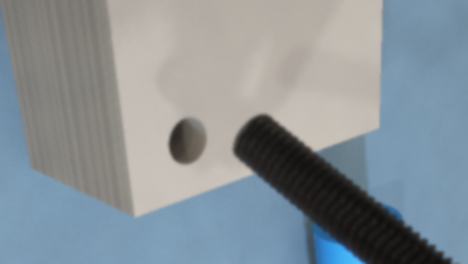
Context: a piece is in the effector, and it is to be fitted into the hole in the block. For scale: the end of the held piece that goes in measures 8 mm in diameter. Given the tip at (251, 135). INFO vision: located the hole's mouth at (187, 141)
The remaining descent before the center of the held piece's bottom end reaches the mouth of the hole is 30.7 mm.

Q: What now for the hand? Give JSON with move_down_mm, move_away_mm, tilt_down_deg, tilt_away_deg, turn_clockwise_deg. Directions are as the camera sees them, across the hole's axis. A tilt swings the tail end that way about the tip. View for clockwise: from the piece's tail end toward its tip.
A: {"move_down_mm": 3.9, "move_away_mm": 14.1, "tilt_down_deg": -19, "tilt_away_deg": -15, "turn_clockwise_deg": 0}

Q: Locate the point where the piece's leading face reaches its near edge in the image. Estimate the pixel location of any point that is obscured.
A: (236, 133)

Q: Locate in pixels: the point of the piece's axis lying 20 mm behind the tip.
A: (350, 216)

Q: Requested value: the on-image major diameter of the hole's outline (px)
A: 49

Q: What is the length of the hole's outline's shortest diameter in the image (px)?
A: 37

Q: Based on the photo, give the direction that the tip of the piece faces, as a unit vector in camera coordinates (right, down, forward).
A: [-0.65, -0.63, 0.44]

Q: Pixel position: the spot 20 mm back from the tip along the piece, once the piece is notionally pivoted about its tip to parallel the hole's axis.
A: (354, 165)

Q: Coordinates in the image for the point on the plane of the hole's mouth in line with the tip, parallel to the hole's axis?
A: (134, 102)

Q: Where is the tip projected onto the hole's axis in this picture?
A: (305, 178)

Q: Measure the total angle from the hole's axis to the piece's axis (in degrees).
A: 24
